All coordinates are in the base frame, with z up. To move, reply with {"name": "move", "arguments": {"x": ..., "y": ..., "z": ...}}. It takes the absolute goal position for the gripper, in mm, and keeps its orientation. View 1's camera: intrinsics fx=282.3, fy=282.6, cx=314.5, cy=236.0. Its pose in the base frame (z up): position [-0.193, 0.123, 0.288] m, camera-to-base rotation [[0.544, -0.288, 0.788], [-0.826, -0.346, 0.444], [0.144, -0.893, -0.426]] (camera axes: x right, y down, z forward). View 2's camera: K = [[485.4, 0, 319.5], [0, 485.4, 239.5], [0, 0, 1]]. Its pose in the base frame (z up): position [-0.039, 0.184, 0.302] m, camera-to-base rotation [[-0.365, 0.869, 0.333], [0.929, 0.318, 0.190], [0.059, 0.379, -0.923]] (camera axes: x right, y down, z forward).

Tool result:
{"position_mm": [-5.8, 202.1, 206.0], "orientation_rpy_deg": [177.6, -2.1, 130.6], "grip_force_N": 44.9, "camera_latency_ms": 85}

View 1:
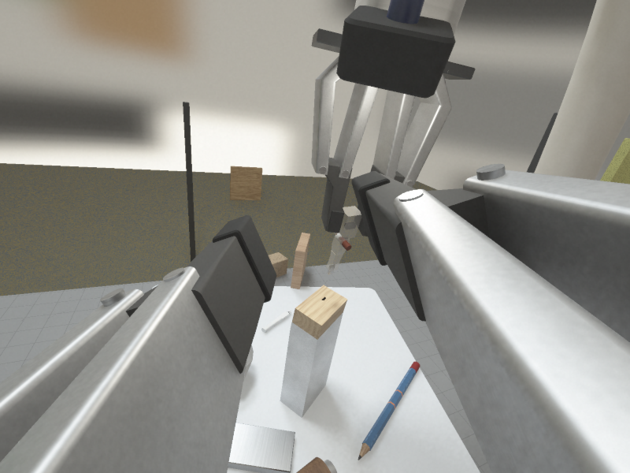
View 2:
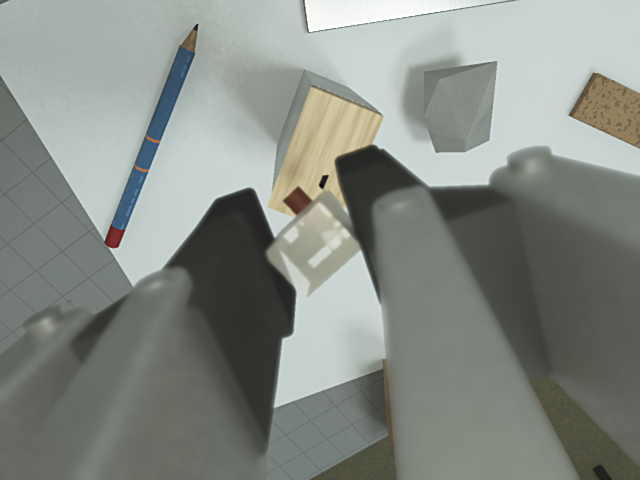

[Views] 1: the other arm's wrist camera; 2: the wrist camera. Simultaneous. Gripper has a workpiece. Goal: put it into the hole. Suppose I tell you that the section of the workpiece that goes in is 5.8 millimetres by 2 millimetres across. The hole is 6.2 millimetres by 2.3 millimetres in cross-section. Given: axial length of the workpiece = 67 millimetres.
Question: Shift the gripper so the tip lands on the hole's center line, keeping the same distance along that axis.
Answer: {"name": "move", "arguments": {"x": -5.6, "y": 200.8, "z": 205.9}}
